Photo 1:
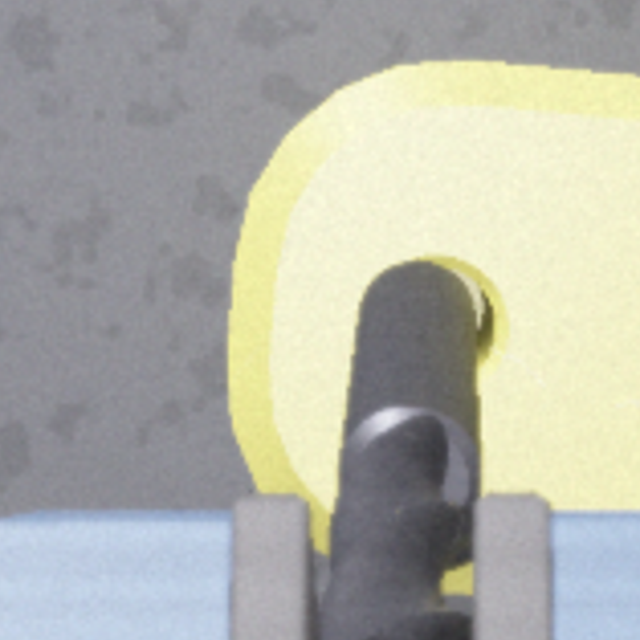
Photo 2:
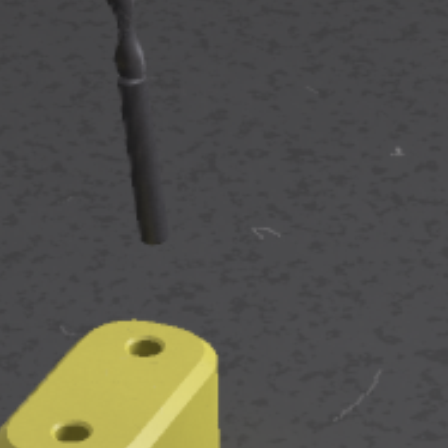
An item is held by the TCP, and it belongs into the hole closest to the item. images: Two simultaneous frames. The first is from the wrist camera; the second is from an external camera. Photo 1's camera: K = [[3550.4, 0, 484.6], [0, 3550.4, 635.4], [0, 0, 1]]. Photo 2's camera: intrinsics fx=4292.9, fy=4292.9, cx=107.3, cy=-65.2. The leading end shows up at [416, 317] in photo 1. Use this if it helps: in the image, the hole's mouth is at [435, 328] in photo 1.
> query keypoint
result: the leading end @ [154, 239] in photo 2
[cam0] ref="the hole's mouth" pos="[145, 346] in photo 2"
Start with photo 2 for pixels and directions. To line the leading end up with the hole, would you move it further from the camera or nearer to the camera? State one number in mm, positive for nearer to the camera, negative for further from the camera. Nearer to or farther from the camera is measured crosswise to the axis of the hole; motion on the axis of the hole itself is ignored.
+0.6
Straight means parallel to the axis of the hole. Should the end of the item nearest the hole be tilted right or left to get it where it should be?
left
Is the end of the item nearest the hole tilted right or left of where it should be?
right
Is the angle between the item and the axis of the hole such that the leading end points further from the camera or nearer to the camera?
nearer
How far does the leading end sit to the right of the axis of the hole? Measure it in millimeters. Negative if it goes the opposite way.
+2.1
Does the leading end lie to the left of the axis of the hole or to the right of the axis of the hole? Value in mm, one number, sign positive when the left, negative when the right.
-2.1
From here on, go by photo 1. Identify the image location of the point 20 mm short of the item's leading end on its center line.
[412, 427]
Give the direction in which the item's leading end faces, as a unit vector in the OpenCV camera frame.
[-0.01, -0.27, 0.96]
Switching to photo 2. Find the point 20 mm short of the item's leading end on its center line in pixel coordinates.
[138, 123]
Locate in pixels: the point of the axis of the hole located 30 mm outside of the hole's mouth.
[140, 179]
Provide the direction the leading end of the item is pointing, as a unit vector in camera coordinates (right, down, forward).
[0.13, 0.92, 0.36]
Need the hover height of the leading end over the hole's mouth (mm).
18.9
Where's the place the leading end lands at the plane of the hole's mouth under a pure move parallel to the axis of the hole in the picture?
[157, 343]
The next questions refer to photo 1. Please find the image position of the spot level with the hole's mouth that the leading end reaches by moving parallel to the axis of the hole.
[407, 289]
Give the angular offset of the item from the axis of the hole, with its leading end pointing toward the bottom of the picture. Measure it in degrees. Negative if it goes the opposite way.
-7
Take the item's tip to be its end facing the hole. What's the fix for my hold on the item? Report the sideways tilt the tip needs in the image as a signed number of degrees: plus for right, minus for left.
-2°
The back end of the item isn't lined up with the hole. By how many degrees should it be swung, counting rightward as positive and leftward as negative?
+2°
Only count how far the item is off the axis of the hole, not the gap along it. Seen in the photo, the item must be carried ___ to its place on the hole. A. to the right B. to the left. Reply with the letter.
A
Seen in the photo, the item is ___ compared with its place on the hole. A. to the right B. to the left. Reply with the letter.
B
